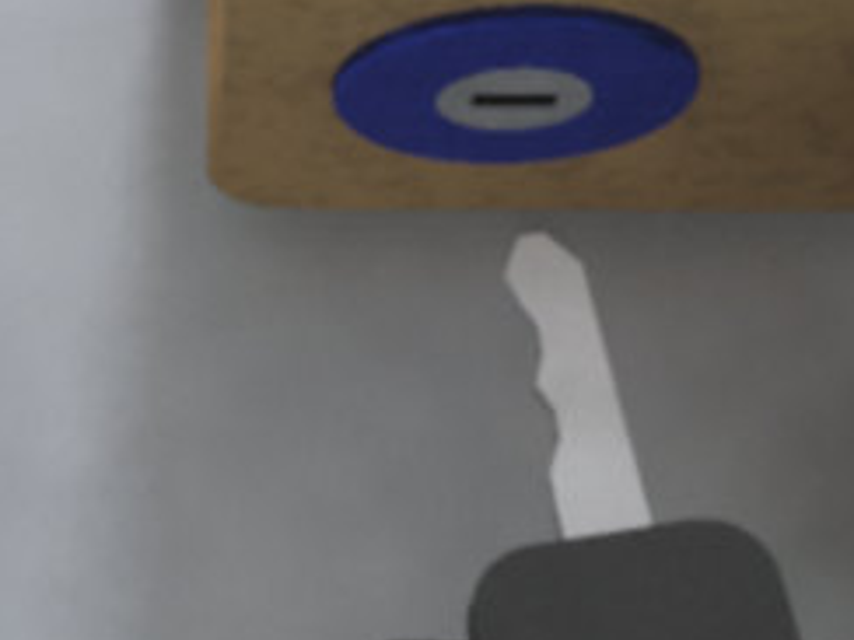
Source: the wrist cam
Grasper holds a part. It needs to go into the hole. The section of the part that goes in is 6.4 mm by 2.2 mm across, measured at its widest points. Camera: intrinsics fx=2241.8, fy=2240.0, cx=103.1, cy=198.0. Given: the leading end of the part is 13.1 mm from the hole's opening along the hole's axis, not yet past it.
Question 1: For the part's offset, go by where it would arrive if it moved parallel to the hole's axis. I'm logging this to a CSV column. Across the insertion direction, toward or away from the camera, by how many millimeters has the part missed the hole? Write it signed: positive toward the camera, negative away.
2.9

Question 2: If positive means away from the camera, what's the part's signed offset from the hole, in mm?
-2.9 mm

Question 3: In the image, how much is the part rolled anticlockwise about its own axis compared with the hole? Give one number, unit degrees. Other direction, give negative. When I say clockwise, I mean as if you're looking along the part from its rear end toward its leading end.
0

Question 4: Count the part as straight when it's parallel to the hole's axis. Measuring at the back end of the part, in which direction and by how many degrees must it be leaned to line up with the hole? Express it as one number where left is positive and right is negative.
+11°

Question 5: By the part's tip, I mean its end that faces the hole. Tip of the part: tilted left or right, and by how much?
Left by 11°

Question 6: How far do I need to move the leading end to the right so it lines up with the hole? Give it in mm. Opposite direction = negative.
-0.6

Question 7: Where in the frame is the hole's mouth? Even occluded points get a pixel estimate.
(514, 99)

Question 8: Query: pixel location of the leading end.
(528, 240)

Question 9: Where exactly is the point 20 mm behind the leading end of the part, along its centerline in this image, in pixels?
(592, 485)

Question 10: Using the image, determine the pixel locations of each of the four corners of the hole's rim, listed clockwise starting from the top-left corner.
(473, 93), (558, 93), (553, 106), (469, 105)

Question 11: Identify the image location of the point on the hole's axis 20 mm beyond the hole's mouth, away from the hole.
(525, 337)

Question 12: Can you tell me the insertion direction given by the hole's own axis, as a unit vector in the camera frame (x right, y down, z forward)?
[0.02, -0.94, 0.35]

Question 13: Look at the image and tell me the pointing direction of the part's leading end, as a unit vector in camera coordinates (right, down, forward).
[-0.15, -0.89, 0.43]

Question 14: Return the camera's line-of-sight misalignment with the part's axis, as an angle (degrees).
68

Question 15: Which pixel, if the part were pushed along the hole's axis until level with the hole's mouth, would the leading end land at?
(520, 84)

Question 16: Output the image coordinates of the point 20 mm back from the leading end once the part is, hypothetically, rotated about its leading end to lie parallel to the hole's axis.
(542, 495)

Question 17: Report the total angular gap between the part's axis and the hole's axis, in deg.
11
